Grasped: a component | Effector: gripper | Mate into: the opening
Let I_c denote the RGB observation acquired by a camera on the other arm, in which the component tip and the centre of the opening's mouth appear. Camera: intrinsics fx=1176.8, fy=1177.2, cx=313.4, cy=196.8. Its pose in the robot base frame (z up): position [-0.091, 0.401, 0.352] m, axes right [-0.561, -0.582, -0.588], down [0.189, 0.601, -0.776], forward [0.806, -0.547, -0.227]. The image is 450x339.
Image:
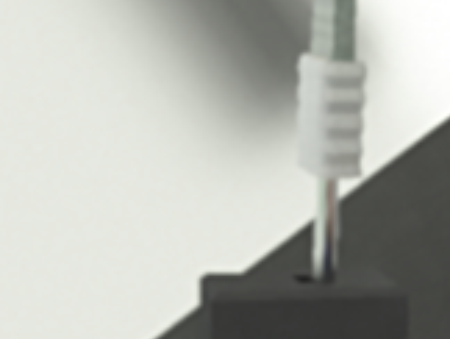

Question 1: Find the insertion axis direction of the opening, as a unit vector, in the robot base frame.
[0.30, 0.53, -0.79]

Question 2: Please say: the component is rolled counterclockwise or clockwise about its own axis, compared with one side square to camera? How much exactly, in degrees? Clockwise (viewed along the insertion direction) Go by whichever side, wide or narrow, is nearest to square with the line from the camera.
Can't tell exactly from this view: probably between 5° clockwise and 33° counterclockwise. A closer look or another angle would help.

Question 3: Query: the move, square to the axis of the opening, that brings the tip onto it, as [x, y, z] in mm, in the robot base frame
[2.8, 0.4, 1.3]

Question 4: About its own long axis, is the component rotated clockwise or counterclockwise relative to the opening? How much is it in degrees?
Unclear from this view: probably between 5° clockwise and 34° counterclockwise. A closer look or another angle would help.

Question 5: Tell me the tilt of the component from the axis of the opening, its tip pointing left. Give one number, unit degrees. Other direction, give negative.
1

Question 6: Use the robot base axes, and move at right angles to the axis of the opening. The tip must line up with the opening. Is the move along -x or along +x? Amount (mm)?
+x, 2.8 mm

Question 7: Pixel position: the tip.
[324, 279]

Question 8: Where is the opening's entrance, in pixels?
[303, 278]

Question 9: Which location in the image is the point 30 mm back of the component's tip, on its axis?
[333, 43]

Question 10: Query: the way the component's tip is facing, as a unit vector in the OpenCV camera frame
[-0.03, 0.98, 0.20]

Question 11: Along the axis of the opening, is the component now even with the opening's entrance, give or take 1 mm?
Yes

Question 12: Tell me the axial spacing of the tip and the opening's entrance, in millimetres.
0.3 mm

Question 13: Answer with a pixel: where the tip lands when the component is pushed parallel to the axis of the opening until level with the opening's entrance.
[324, 281]
